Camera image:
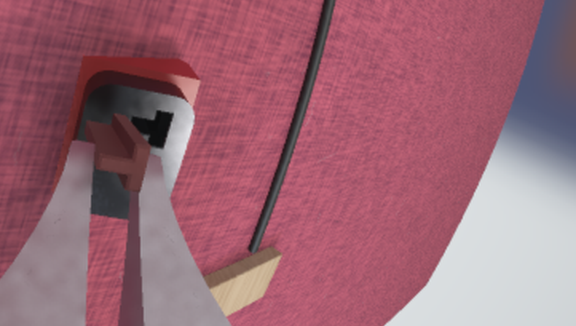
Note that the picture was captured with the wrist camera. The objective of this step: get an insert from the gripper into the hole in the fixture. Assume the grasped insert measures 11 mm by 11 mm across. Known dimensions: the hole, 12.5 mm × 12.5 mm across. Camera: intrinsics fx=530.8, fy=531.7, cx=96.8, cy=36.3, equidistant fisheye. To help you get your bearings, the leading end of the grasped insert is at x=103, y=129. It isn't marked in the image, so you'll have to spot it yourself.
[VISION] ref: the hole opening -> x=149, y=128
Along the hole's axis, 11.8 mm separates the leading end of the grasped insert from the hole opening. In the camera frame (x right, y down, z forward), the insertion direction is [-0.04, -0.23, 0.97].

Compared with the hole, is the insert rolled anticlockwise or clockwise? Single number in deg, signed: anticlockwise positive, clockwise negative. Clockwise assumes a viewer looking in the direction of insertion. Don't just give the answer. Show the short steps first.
Across its tip, its midline runs from x=87, y=126 to x=118, y=132
Matched to the hole, that would run from x=87, y=126 to x=118, y=132
So it's rolled about 0°
So: 0

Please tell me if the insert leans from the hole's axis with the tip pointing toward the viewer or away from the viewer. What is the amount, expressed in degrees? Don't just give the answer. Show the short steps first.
Tip at x=103, y=129
30 mm back along its center line: x=115, y=153
If it were straight, that would be at x=109, y=176
The difference has a component of 20.0 px toward the viewer
At about 3.61 px/mm, that's 20.0 / 3.61 = 5.5 mm
Its back end leans asin(5.5 / 30) = 11° that way, so its tip points away from the viewer
So: 11 degrees away

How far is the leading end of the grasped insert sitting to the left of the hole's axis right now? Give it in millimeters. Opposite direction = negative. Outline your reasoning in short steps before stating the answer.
Tip at x=103, y=129, hole at x=149, y=128
Gap along the axis ≈ 11.8 mm
Pushed straight in, it lands at x=101, y=114
Its miss has a component of 43.6 px to the left
Scale that way ≈ 3.11 px/mm
Offset = 43.6 / 3.11 = 14.0 mm
So: 14.0

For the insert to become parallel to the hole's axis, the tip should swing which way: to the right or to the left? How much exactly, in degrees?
5 degrees right

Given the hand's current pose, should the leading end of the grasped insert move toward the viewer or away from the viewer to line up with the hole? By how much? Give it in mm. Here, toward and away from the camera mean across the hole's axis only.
8.5 mm away

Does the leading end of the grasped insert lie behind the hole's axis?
No
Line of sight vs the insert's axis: 13 degrees
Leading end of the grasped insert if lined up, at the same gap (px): x=154, y=143
